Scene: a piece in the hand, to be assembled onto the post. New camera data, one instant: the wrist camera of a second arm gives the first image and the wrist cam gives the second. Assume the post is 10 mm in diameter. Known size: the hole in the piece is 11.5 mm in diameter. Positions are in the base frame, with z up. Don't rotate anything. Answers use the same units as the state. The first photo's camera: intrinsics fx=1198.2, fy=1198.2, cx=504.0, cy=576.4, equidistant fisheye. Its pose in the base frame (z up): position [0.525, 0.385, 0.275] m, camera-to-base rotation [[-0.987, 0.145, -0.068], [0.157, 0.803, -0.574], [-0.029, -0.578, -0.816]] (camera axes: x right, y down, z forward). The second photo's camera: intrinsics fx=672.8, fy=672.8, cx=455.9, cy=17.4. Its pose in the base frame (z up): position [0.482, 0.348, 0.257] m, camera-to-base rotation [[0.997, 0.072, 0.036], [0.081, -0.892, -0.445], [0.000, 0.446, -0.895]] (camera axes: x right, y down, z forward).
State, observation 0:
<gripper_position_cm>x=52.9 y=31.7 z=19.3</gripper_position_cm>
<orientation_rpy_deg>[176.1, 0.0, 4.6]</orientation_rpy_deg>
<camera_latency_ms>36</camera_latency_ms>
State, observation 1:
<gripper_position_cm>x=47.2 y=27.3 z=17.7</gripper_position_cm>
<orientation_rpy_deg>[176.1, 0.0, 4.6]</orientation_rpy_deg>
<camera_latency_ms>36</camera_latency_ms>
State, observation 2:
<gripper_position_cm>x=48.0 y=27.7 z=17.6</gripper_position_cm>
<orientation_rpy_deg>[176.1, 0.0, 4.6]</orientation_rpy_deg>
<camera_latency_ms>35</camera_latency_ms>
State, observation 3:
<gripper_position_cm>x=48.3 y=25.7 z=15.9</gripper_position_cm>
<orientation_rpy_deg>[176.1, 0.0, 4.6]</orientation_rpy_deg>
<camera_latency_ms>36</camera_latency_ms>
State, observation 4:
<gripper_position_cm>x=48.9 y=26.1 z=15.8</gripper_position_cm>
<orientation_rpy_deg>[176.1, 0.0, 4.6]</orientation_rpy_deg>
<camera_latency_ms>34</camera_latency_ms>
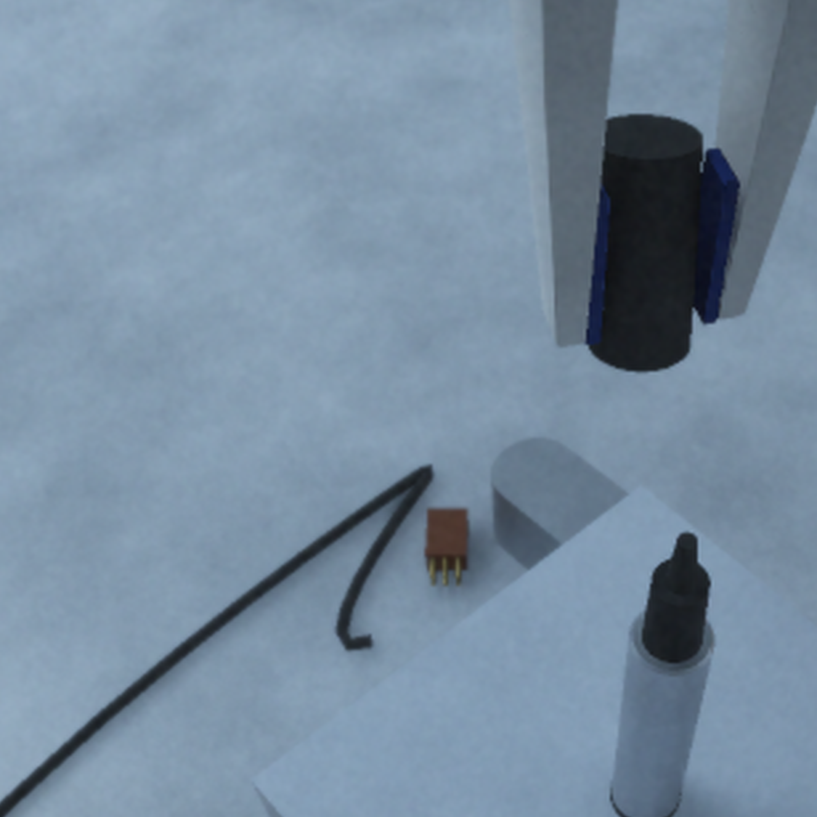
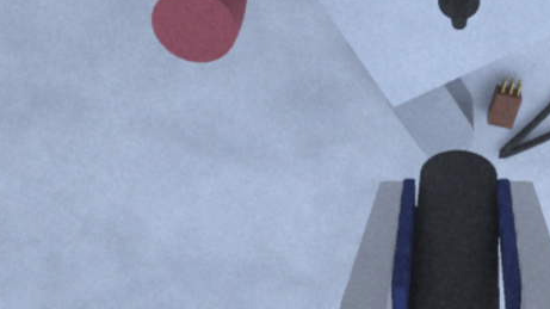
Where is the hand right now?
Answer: x=48.9 y=26.1 z=15.8

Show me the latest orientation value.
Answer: [176.1, 0.0, 4.6]
